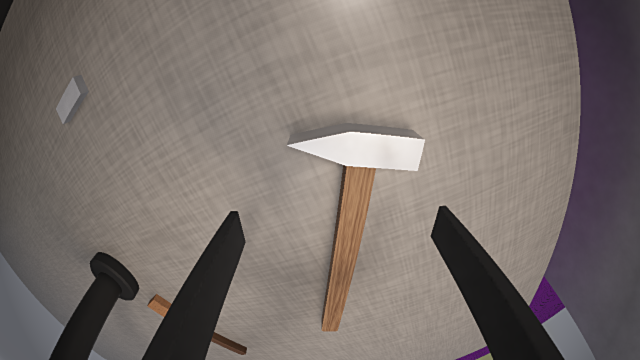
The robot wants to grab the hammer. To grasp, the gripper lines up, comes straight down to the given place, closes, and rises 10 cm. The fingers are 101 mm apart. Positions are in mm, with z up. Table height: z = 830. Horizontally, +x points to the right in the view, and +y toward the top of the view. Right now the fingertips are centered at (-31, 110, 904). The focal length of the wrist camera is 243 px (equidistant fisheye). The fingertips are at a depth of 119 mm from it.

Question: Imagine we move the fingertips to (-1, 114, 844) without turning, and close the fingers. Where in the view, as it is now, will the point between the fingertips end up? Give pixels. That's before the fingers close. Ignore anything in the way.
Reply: (375, 169)

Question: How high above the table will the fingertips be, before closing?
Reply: 14 mm

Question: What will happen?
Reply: It's held firmly, and lifts cleanly.
